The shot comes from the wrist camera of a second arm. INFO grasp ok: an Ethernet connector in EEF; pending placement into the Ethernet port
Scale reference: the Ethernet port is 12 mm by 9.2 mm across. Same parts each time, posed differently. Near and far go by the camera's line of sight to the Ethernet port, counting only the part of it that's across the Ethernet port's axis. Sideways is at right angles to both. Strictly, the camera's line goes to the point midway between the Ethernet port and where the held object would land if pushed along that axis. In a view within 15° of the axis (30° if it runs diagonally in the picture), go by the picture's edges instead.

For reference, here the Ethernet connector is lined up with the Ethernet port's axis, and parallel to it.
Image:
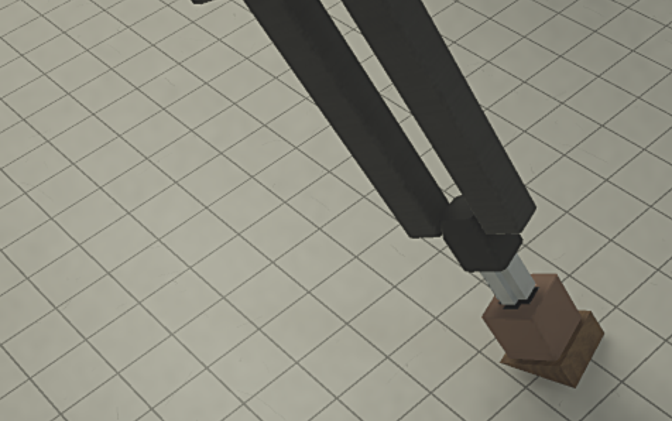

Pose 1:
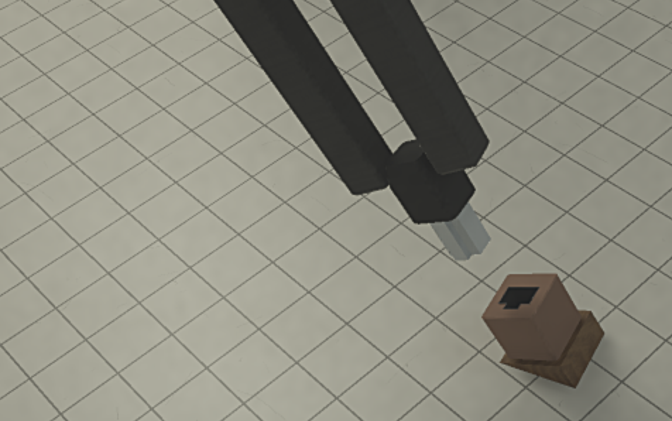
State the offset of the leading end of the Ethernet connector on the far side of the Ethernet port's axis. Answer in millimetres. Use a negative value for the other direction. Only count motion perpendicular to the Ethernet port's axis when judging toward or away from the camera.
-1.3

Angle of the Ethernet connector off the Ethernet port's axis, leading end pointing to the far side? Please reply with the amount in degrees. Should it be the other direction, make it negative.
-2

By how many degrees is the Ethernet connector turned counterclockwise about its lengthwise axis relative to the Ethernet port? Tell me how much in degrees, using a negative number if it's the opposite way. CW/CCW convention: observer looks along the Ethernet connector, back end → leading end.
1

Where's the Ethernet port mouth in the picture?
(518, 295)

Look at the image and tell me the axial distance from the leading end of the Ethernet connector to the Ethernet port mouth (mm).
23.6

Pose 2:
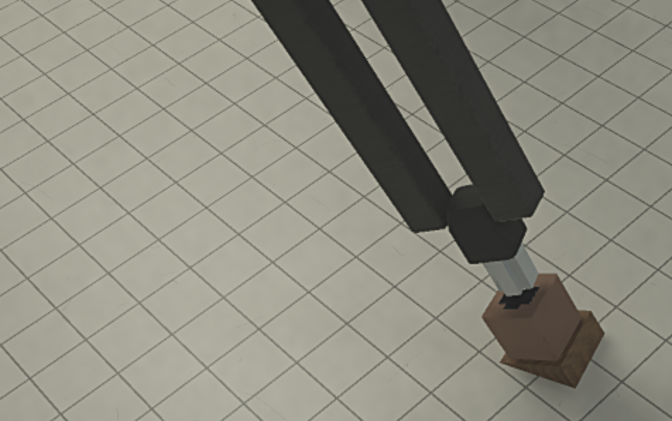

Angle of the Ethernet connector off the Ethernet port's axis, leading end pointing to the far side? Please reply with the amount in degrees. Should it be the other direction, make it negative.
2

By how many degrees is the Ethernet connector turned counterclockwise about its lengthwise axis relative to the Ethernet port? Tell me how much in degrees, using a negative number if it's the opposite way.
10

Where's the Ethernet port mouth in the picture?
(518, 295)

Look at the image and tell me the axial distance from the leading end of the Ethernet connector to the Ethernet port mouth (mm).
4.0

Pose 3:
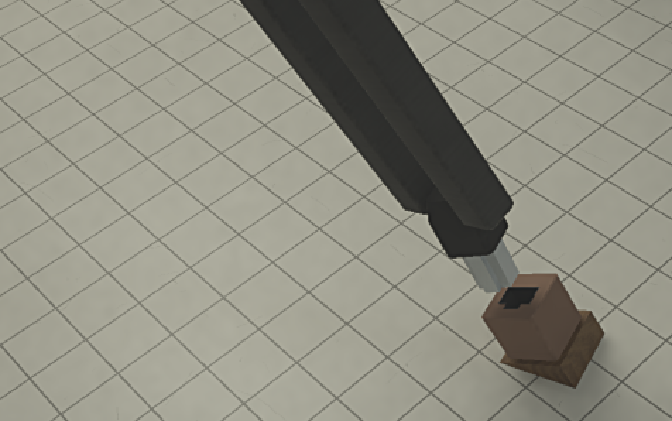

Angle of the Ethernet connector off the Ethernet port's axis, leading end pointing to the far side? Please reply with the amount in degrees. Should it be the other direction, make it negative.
-1

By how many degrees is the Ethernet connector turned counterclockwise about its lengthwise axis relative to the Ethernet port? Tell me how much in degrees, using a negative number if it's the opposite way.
7

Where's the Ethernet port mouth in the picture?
(518, 295)

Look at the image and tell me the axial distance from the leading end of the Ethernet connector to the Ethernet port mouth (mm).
7.6

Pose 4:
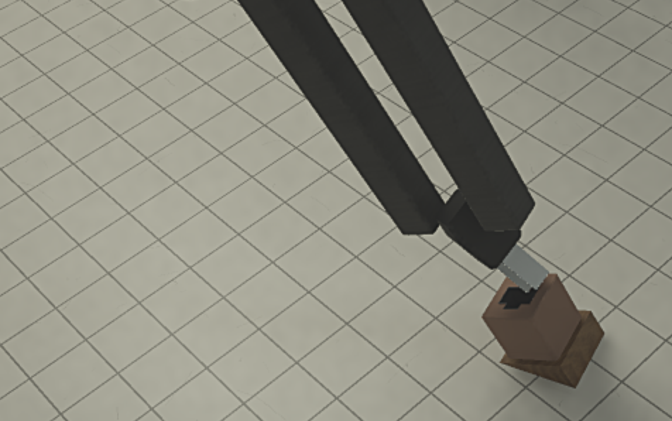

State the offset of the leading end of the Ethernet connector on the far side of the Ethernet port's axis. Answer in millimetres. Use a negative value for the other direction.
-4.0

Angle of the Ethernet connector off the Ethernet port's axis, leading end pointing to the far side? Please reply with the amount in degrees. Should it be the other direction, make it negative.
-7

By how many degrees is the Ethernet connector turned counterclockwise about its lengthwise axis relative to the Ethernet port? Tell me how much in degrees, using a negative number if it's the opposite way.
-30

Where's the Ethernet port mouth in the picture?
(518, 295)

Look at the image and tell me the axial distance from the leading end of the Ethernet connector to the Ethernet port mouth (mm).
5.1

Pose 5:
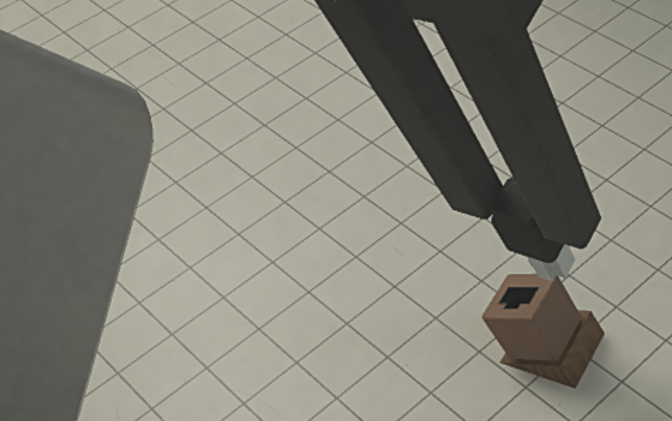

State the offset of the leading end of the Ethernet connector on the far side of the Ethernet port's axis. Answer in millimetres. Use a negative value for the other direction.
-6.2

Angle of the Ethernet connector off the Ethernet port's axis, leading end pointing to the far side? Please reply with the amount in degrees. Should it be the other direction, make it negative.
22

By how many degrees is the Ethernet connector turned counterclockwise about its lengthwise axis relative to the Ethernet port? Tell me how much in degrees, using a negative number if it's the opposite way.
-8

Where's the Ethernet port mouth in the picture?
(518, 295)

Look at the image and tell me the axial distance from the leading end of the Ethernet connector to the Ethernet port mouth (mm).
7.1

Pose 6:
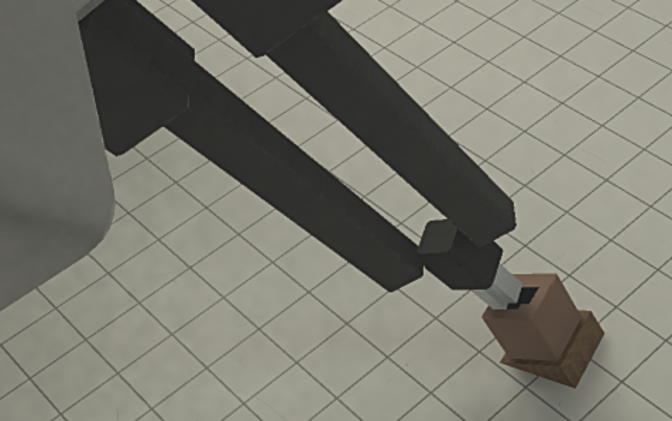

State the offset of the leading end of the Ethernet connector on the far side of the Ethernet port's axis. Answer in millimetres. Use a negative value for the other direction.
2.3

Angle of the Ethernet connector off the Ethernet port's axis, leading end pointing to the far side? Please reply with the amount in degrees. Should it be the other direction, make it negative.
11

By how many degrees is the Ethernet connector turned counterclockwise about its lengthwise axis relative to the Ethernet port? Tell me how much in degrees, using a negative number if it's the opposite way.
1

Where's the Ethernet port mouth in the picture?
(518, 295)

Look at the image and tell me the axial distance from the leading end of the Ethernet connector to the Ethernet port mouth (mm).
1.6
